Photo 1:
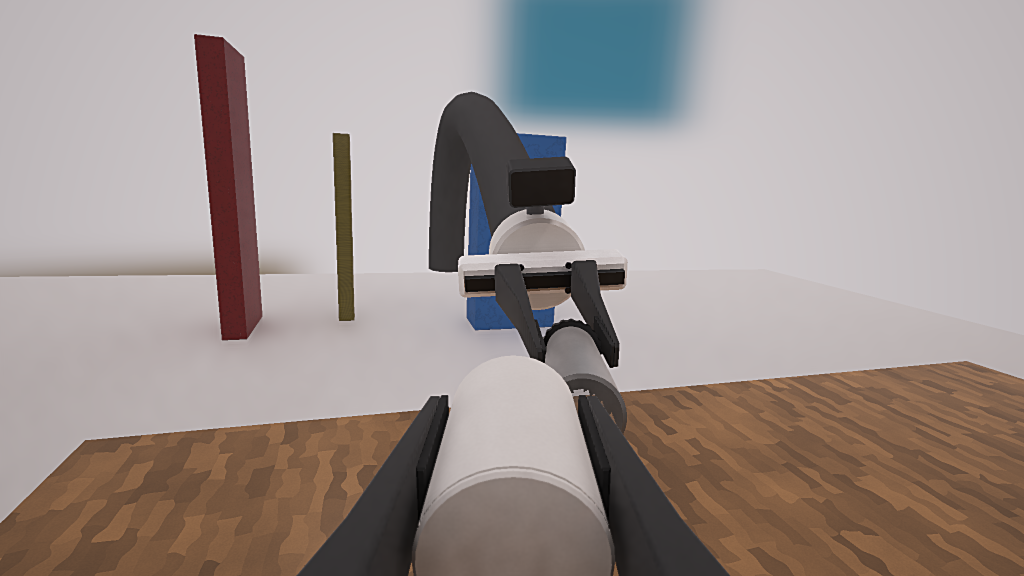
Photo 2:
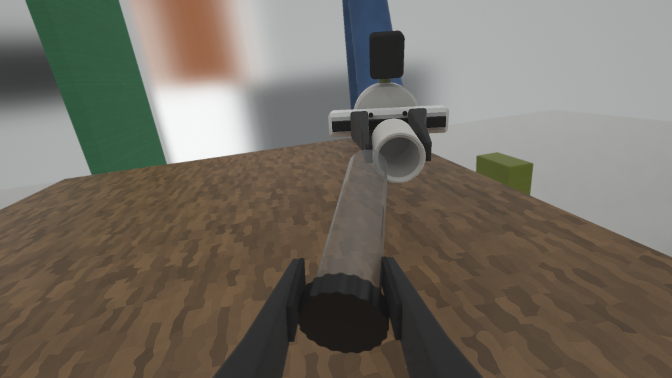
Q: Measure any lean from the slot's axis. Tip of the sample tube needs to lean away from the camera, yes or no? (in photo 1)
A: Yes
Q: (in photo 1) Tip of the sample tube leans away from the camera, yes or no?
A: No
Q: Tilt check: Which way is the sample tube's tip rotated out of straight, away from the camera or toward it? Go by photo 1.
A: The tip is rotated 10° toward the camera.
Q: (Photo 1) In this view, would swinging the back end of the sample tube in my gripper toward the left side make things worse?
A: No
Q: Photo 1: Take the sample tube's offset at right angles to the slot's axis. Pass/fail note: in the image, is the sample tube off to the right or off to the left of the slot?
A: Off to the right
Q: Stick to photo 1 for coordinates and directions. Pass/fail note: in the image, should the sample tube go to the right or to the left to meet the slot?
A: To the left
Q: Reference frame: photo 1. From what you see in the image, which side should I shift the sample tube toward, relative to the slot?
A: The left
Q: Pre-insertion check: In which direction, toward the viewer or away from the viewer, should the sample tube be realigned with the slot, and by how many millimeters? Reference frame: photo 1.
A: Toward the viewer, 6.8 mm
